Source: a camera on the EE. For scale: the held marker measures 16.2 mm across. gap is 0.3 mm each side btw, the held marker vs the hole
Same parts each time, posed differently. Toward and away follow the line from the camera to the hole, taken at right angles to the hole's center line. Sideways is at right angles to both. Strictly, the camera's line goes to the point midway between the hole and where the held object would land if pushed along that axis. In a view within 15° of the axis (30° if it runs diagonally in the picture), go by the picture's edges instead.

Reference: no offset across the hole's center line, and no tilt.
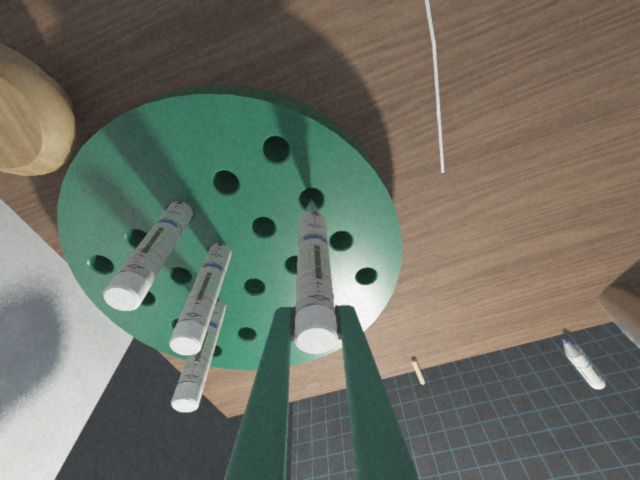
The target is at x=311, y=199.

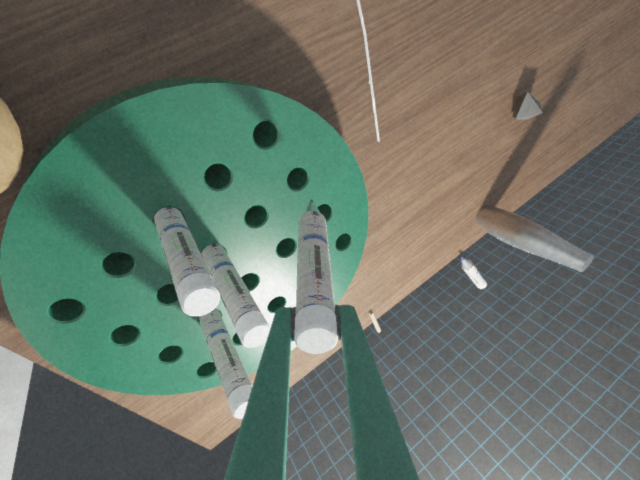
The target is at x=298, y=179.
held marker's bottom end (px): x=311, y=200
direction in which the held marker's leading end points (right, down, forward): [-0.04, -0.55, 0.83]

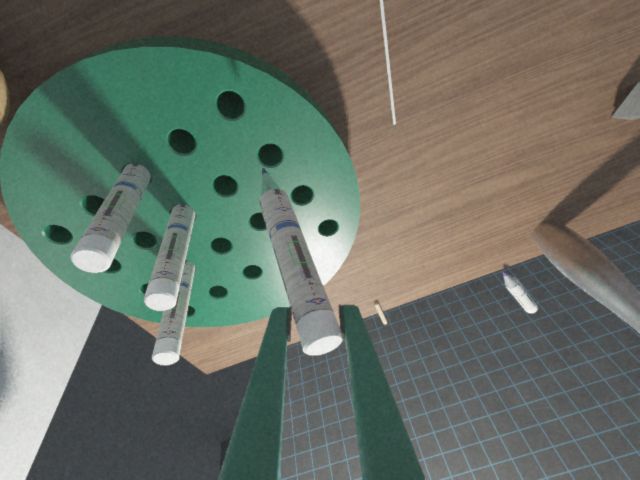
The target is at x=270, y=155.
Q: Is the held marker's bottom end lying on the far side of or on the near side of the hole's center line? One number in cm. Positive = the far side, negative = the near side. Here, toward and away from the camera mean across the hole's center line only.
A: -0.54
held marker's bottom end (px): x=263, y=169
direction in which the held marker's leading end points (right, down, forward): [-0.31, -0.71, 0.63]

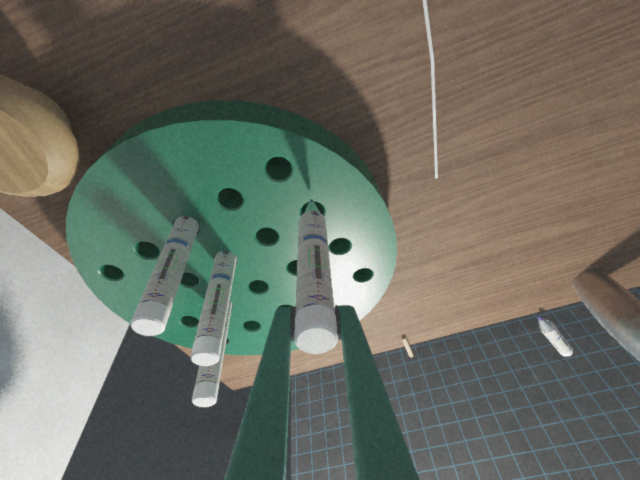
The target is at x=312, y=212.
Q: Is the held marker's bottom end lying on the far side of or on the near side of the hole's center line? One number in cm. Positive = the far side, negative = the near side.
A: -1.28
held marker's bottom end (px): x=311, y=200
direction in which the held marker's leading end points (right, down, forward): [-0.04, -0.55, 0.83]

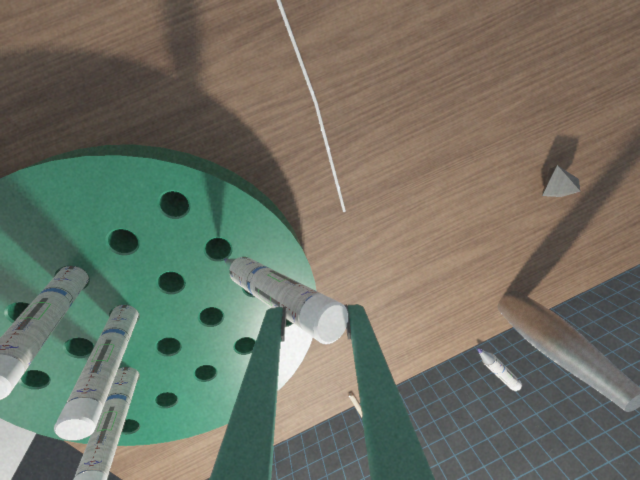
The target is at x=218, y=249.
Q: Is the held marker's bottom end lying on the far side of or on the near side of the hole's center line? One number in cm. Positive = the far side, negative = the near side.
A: 0.25
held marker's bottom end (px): x=225, y=259
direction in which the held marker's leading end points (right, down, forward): [-0.58, -0.16, 0.80]

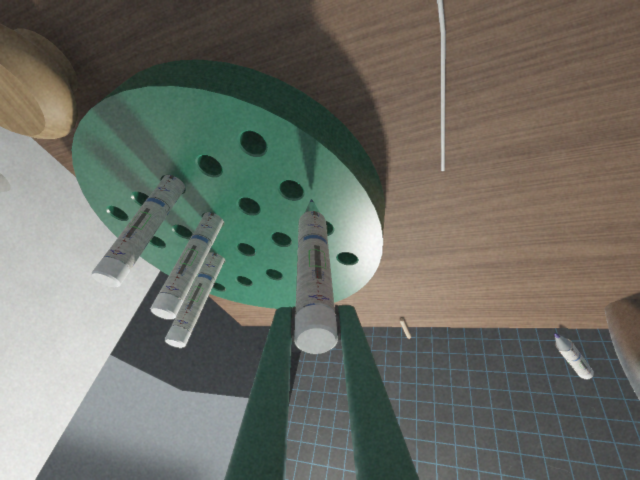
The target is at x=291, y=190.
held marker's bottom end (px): x=311, y=200
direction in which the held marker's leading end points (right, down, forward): [-0.04, -0.55, 0.83]

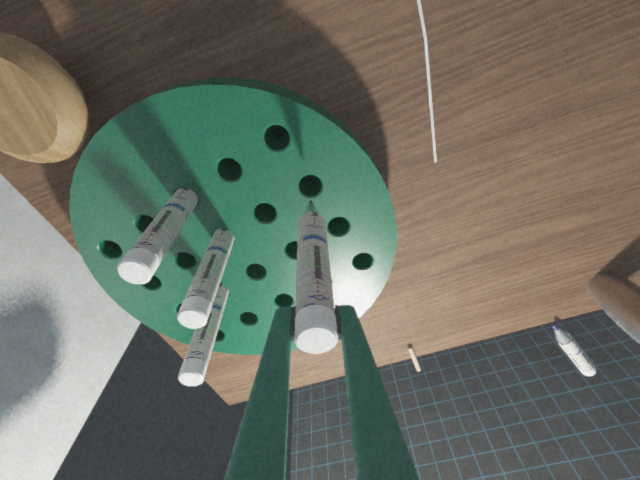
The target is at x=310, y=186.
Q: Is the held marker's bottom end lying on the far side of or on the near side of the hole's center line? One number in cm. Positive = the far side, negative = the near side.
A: 0.32
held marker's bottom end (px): x=310, y=201
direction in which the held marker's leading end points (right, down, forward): [-0.04, -0.54, 0.84]

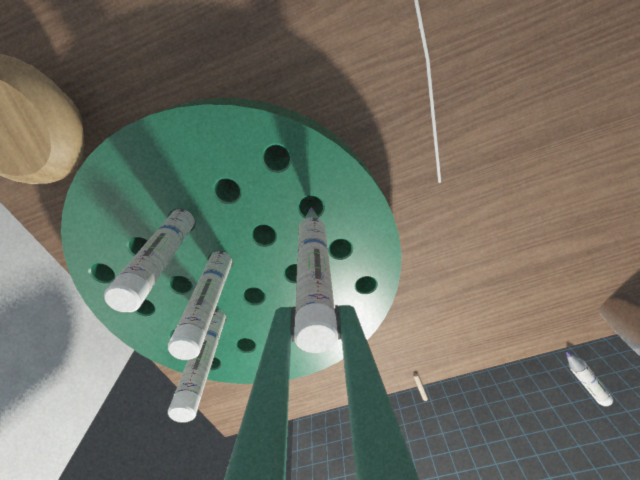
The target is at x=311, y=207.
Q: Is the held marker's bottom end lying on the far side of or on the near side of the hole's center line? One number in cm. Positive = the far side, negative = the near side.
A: 0.01
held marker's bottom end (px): x=311, y=208
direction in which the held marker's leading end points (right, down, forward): [-0.04, -0.50, 0.87]
